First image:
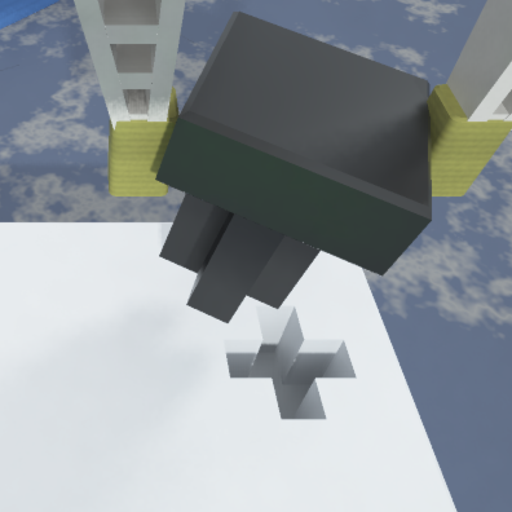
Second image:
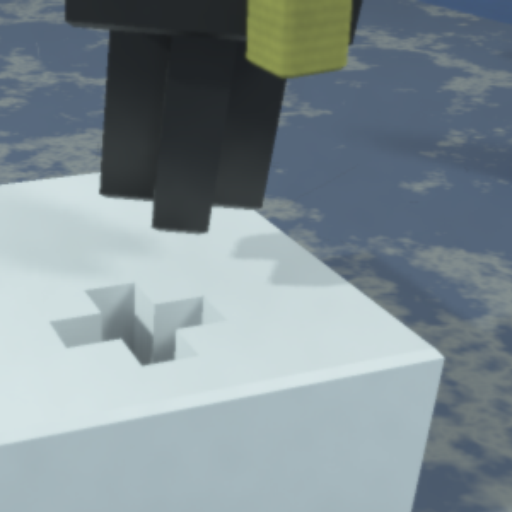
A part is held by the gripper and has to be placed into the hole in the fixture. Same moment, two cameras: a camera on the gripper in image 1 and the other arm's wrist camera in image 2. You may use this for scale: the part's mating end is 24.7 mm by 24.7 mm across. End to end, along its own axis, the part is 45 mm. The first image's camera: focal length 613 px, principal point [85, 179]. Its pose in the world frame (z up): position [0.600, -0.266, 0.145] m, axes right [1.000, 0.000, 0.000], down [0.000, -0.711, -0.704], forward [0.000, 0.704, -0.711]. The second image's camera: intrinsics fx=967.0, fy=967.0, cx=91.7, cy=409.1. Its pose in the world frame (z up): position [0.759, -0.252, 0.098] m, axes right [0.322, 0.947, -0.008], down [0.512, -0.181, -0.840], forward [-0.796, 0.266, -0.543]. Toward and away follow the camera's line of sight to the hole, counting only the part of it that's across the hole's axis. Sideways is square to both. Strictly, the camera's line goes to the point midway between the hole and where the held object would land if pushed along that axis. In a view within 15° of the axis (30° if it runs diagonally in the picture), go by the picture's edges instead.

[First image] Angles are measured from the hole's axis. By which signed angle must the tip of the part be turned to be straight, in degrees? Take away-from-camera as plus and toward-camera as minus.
+4.7°

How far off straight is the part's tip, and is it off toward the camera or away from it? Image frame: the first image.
4.7°, toward the camera

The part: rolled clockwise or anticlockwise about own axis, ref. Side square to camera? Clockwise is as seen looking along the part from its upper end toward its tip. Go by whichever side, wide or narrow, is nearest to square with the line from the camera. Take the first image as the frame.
anticlockwise

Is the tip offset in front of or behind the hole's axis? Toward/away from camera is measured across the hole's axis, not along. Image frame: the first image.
behind

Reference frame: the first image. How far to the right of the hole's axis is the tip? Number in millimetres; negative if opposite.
-17.9

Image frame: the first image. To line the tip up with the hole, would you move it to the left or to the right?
right

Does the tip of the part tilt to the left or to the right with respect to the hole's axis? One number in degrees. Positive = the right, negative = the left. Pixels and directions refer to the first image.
-9.1

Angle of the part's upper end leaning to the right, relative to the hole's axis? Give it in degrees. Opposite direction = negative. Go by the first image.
9.1

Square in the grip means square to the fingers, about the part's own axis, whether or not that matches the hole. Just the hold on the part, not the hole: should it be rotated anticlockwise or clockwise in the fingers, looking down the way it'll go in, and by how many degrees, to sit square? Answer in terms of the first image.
Anticlockwise, 23.0°

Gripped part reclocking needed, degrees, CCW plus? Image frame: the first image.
+23.0°

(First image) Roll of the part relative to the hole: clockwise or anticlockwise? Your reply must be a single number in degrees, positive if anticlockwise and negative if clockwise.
-23.0

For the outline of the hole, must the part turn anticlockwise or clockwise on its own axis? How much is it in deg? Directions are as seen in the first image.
anticlockwise, 23.0 deg
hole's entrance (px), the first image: [288, 358]
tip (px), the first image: [220, 271]
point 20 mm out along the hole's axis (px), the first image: [314, 303]
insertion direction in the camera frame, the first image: [0.00, 0.70, 0.71]
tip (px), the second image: [179, 194]
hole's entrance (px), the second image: [138, 321]
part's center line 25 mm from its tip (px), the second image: [200, 33]
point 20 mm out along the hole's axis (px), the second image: [140, 190]
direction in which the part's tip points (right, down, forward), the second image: [-0.05, 0.74, 0.68]
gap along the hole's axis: 13.1 mm
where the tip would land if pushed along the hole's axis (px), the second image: [176, 271]
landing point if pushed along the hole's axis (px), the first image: [210, 307]
